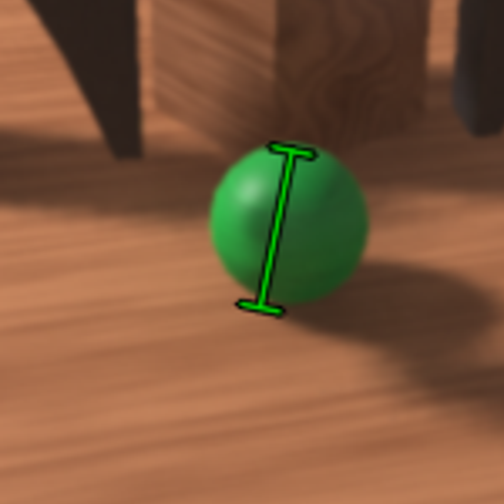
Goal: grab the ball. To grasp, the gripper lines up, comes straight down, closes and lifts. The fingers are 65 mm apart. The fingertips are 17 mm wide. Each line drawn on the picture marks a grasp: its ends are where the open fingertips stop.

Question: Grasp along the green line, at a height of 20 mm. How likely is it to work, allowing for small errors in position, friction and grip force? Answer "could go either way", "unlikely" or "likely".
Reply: likely
